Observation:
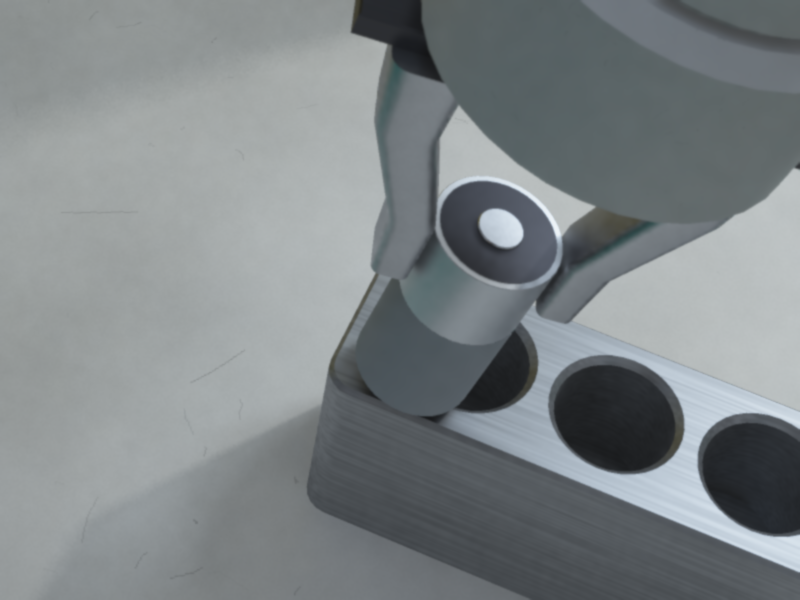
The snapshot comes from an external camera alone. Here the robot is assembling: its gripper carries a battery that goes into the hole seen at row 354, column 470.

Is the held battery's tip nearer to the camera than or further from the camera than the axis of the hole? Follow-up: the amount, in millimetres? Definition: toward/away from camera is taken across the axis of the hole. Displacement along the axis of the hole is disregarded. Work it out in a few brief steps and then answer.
Tip at [413, 362], hole at [470, 354]
Gap along the axis ≈ 6.0 mm
Pushed straight in, it lands at [410, 374]
Its miss has a component of 36.7 px nearer to the camera
Scale that way ≈ 3.0 px/mm
Offset = 36.7 / 3.0 = 12.2 mm
Final answer: 12.2 mm nearer
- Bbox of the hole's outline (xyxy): [409, 304, 531, 406]
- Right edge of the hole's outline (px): [530, 371]
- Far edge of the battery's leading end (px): [427, 316]
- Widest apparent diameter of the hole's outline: 124 px
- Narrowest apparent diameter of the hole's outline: 100 px
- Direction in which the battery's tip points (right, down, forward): [-0.32, 0.54, 0.78]
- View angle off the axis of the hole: 36°
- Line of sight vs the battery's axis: 37°
